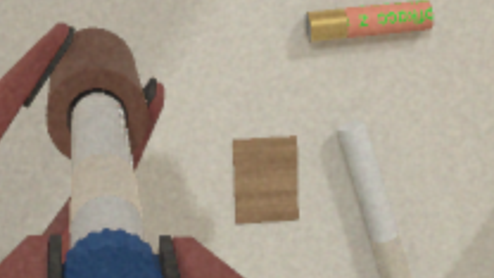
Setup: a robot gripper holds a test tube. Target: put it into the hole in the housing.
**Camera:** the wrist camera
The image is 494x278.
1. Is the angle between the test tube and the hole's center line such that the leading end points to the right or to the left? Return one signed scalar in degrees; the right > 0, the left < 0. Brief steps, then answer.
Leading end at (98,117)
50 mm back along its center line: (104,195)
If it were straight, that would be at (104,195)
The difference has a component of 0.0 px to the right
At about 6.32 px/mm, that's 0.0 / 6.32 = 0.0 mm
Its rear end leans asin(0.0 / 50) = 0° that way
So: 0

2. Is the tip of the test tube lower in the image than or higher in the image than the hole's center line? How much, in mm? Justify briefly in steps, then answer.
Leading end at (98,117), hole at (97,118)
Gap along the axis ≈ 6.5 mm
Pushed straight in, it lands at (97,110)
Its miss has a component of 8.0 px toward the top of the picture
Scale that way ≈ 4.66 px/mm
Offset = 8.0 / 4.66 = 1.7 mm
So: higher, 1.7 mm

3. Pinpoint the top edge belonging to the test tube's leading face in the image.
(98,95)

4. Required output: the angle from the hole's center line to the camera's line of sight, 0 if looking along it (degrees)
14 degrees

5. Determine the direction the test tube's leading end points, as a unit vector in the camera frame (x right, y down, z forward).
[-0.02, -0.34, 0.94]

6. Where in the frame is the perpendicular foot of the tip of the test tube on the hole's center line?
(97,126)
